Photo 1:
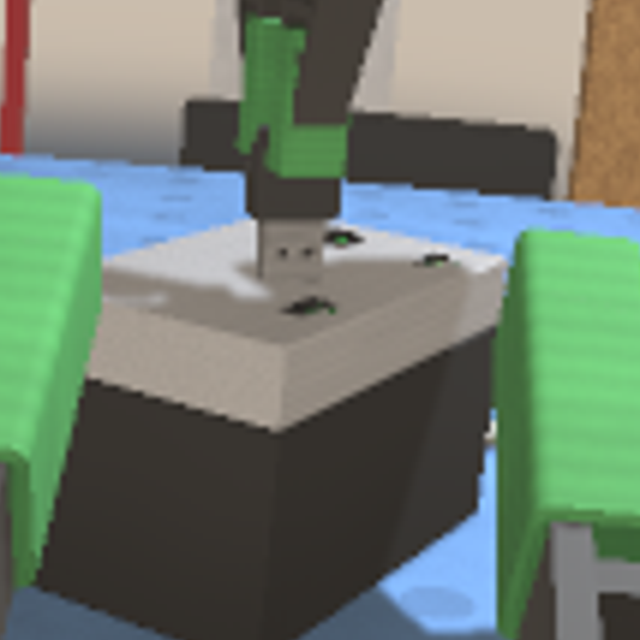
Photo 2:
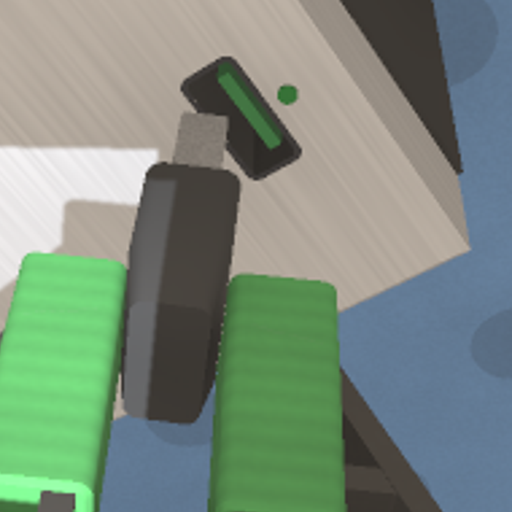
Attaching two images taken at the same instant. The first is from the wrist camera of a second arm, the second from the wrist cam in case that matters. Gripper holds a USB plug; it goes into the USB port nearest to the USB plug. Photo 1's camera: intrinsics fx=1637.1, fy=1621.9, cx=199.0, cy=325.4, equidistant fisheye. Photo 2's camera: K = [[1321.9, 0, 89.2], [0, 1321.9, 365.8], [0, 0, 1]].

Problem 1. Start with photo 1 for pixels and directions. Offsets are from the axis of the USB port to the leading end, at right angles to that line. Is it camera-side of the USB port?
No.
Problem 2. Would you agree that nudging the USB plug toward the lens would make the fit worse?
No
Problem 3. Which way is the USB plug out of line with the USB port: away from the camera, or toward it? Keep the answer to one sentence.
It is out of line away from the camera.
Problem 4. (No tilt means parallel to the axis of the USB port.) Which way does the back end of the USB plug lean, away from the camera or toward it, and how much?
Away from the camera, 2 degrees.
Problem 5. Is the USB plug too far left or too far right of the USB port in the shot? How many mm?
Left, 4 mm
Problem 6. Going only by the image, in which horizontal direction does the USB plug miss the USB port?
Leftward
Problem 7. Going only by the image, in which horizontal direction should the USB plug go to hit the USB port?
Rightward
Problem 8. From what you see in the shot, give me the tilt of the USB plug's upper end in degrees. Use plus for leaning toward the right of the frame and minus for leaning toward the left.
-3°
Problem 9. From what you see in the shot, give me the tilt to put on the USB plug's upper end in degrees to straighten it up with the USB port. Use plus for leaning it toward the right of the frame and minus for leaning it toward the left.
3°
